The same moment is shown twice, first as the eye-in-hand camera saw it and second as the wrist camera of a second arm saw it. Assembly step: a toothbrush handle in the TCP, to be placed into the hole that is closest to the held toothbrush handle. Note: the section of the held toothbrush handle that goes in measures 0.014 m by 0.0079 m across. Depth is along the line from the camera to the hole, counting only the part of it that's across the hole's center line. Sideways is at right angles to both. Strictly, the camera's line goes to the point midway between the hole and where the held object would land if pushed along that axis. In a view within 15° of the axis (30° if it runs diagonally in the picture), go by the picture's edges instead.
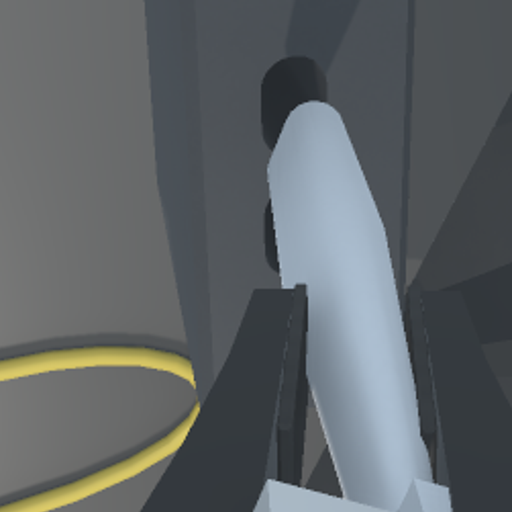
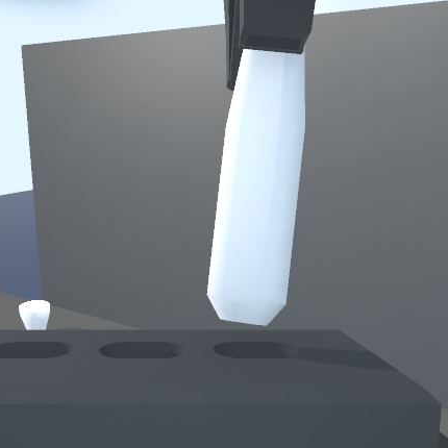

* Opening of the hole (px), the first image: [294, 107]
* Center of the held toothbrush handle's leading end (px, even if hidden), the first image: [302, 139]
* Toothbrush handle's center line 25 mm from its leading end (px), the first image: [322, 220]
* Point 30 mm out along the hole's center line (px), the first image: [357, 219]
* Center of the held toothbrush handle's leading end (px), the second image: [243, 321]
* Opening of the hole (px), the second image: [256, 349]
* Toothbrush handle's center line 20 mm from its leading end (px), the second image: [255, 210]
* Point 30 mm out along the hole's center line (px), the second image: [261, 179]
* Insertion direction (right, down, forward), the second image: [0.00, 0.99, 0.13]
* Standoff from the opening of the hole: 5.1 mm
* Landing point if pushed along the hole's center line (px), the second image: [242, 349]
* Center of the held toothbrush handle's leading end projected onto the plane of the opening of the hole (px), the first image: [294, 123]
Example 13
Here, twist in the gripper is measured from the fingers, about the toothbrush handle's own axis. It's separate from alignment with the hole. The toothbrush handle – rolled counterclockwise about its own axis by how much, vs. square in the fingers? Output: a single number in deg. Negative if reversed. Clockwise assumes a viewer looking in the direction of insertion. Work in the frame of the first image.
-23
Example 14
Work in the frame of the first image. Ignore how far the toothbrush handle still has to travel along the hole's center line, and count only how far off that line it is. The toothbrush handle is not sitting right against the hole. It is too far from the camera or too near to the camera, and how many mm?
Too far from the camera, by 2.2 mm.
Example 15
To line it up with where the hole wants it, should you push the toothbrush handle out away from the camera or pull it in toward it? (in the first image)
Pull in
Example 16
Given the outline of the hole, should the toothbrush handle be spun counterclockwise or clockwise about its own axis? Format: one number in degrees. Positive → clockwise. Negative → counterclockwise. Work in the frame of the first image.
-23
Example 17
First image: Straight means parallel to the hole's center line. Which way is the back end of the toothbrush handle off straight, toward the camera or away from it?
Toward the camera, by 10°.
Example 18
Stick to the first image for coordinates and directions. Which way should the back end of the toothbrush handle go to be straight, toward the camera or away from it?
Away from the camera, by 10°.
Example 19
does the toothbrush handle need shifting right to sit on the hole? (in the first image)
yes
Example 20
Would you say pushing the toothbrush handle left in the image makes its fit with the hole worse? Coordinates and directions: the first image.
Yes
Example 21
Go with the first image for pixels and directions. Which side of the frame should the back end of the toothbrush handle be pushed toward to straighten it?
Right
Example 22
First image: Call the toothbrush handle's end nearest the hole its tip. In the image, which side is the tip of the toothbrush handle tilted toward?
Right
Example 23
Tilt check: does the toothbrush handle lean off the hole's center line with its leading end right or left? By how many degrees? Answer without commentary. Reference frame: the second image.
5° left
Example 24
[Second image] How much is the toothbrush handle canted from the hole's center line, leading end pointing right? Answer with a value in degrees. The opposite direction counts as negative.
-5
